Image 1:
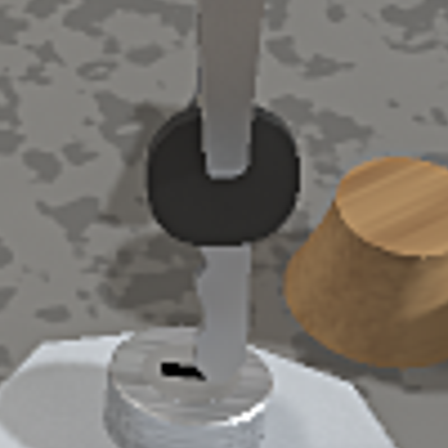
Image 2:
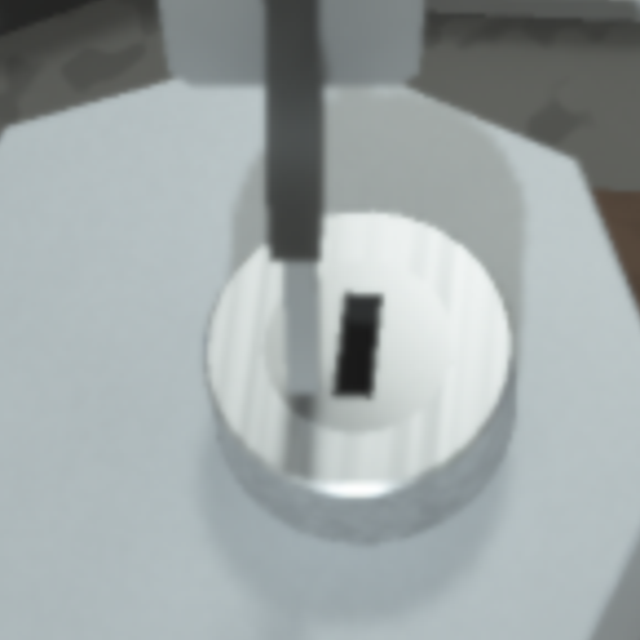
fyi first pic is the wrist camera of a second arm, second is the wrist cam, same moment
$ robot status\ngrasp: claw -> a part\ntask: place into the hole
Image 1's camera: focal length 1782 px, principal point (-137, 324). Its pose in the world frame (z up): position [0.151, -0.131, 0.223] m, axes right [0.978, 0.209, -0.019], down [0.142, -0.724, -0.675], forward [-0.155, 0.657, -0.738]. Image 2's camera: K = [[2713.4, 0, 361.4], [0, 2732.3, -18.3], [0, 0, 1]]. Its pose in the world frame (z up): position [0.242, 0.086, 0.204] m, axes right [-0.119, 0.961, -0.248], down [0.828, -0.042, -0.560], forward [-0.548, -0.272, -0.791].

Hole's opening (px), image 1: (191, 372)
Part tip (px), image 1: (216, 377)
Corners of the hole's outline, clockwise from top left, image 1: (161, 362), (221, 369), (221, 382), (160, 374)
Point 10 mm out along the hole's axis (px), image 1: (200, 312)
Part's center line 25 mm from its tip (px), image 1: (221, 213)
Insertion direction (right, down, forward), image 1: [-0.02, 0.80, 0.59]
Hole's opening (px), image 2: (358, 345)
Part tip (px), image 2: (304, 370)
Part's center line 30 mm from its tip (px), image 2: (296, 100)
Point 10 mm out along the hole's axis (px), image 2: (349, 277)
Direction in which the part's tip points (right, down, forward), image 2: [0.00, 0.65, 0.76]
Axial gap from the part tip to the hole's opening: 2 mm
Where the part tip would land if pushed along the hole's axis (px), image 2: (306, 384)
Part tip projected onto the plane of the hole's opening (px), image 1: (214, 390)
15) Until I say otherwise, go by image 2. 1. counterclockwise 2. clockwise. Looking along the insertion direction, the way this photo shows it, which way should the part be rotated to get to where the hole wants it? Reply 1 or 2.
2
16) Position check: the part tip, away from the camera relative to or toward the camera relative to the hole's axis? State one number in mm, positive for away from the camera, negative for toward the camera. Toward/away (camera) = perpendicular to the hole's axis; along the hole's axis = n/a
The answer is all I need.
-2
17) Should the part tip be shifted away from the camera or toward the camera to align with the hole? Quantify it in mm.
Away, 2 mm
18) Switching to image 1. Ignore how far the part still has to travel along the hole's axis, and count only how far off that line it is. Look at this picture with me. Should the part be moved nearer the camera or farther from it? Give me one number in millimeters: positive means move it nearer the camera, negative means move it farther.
-3 mm
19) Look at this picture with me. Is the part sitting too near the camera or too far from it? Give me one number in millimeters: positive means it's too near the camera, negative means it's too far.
+3 mm
